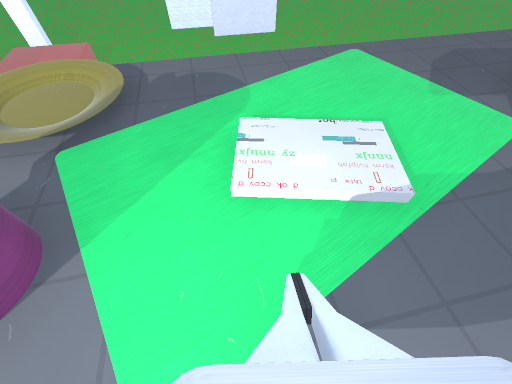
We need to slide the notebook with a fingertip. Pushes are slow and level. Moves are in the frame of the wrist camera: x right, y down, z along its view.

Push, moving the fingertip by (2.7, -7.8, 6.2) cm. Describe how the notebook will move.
It slides along with almost no turn.
